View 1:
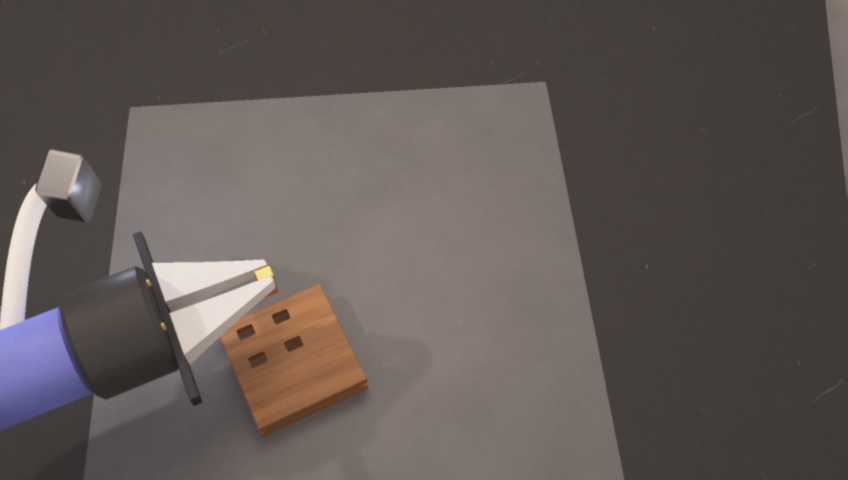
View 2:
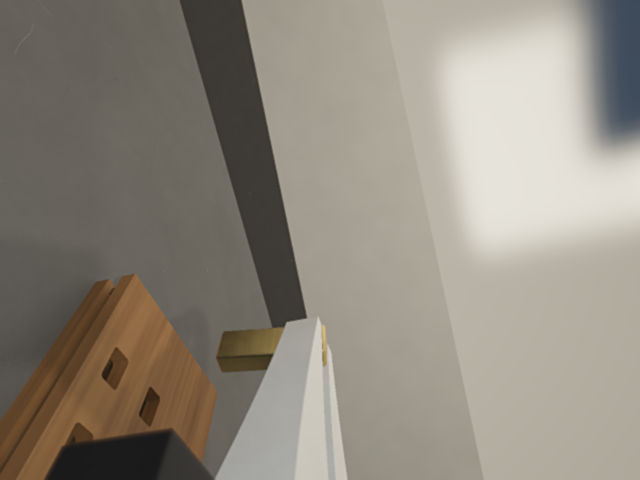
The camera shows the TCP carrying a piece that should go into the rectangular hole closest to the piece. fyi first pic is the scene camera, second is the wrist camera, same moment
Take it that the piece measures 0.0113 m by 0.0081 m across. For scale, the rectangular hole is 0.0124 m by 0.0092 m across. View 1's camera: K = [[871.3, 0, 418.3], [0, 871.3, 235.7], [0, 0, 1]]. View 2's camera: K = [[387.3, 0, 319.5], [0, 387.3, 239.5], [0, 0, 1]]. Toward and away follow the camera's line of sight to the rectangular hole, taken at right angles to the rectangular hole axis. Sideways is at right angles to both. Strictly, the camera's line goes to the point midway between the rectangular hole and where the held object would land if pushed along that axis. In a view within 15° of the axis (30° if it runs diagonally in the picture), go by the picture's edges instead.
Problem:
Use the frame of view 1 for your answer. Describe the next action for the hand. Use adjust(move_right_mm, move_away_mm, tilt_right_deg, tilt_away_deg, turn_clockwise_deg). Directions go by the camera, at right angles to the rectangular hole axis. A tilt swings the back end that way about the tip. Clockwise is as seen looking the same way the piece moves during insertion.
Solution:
adjust(2.4, -1.3, 0, 9, -2)
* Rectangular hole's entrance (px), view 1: [281, 316]
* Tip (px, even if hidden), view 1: [269, 290]
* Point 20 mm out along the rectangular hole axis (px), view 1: [277, 304]
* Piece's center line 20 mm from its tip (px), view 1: [265, 280]
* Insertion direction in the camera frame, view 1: [0.01, 0.52, 0.86]
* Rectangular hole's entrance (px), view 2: [115, 368]
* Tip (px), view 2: [221, 351]
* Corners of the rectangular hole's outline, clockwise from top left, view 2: [116, 345], [129, 361], [115, 391], [100, 375]
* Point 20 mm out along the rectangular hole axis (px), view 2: [168, 358]
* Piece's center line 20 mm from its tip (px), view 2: [282, 347]
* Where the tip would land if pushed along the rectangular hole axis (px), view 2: [110, 371]
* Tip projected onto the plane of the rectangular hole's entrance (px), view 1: [277, 316]
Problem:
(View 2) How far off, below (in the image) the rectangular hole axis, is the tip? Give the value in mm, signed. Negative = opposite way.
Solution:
0.7
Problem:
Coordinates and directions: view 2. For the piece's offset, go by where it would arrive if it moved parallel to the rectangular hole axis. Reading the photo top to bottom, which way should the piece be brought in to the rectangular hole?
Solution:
Toward the top
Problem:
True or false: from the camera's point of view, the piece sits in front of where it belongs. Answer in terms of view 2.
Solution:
True
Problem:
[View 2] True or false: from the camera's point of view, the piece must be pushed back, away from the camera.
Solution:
True
